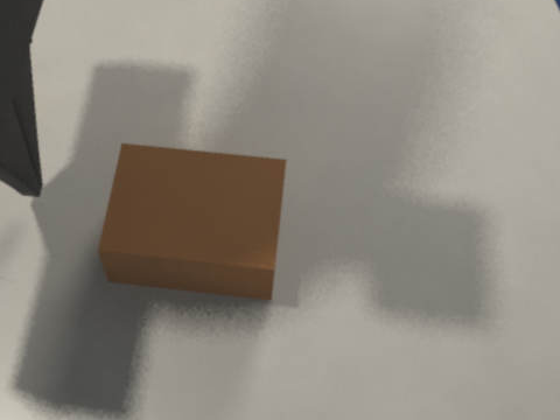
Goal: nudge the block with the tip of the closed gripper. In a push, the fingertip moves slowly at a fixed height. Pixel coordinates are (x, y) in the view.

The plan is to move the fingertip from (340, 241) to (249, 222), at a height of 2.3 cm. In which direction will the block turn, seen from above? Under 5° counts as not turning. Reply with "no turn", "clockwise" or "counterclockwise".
no turn
